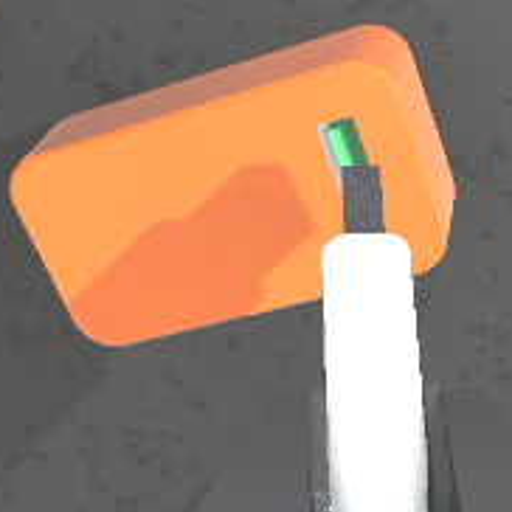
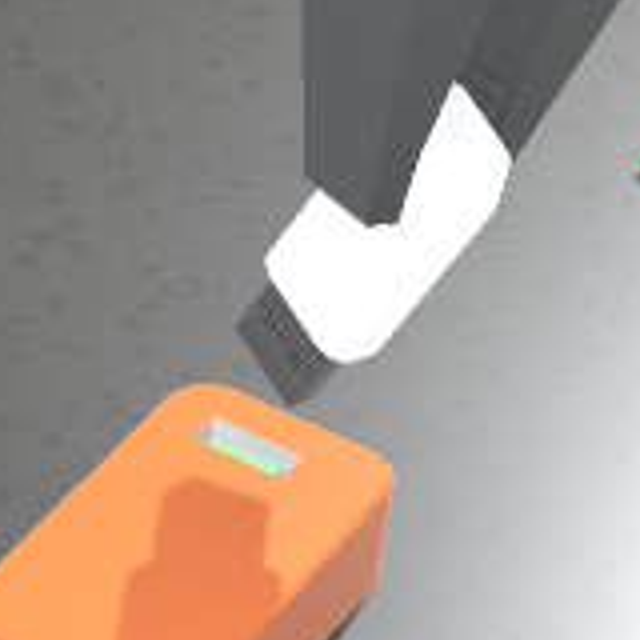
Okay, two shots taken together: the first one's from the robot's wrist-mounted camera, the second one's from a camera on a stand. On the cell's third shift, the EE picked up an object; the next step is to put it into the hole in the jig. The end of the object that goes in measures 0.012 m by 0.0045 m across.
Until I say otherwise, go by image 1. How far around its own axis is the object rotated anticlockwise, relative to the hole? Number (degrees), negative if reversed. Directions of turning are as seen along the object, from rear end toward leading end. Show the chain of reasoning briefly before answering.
Across its leading end, its midline runs from [342, 200] to [380, 199]
Matched to the hole, that would run from [343, 205] to [379, 194]
So it's rolled about 19° clockwise
Final answer: -19

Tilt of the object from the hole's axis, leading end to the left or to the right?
left

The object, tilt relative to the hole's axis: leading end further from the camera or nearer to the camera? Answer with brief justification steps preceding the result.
Leading end at [361, 200]
30 mm back along its center line: [373, 414]
If it were straight, that would be at [320, 329]
The difference has a component of 78.1 px further from the camera
At about 8.35 px/mm, that's 78.1 / 8.35 = 9.4 mm
Its rear end leans asin(9.4 / 30) = 18° that way, so its leading end points nearer to the camera
Final answer: nearer

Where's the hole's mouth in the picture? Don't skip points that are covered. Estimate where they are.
[350, 165]

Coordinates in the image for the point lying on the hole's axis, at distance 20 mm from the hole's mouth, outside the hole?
[325, 235]

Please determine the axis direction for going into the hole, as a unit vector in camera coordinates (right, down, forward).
[0.15, -0.51, 0.85]

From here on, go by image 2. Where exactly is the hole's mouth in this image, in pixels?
[248, 447]

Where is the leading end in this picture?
[273, 363]

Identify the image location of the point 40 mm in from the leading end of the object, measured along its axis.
[439, 157]

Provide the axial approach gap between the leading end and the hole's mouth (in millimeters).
11.1 mm

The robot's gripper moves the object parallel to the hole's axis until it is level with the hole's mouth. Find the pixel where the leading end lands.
[264, 436]

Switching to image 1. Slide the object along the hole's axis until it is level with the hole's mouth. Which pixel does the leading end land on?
[373, 163]
